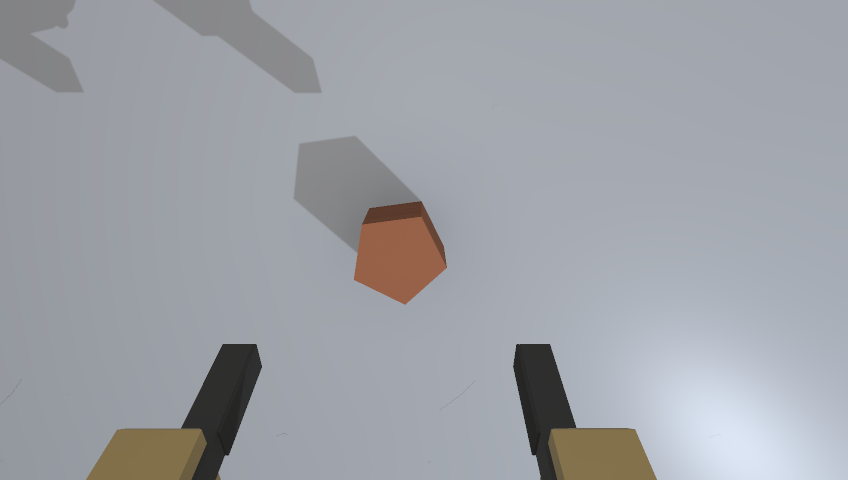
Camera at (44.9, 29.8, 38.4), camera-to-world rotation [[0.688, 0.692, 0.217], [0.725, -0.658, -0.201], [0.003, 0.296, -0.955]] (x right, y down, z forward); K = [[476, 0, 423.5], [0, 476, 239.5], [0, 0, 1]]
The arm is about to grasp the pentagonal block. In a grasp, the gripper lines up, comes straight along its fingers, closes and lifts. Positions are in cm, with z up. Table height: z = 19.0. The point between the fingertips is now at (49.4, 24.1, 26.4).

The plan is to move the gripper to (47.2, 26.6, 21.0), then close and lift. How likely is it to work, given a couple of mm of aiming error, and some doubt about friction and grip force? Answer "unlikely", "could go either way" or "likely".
unlikely

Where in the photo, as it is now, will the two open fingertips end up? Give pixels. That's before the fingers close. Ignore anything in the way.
(305, 201) and (500, 201)

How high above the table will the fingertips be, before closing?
2.0 cm

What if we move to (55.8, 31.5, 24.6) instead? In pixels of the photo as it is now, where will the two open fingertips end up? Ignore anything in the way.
(585, 314) and (813, 314)

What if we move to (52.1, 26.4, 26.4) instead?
(383, 366) and (636, 366)

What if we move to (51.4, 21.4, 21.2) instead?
(294, 360) and (472, 360)

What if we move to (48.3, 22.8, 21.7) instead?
(254, 292) and (446, 292)
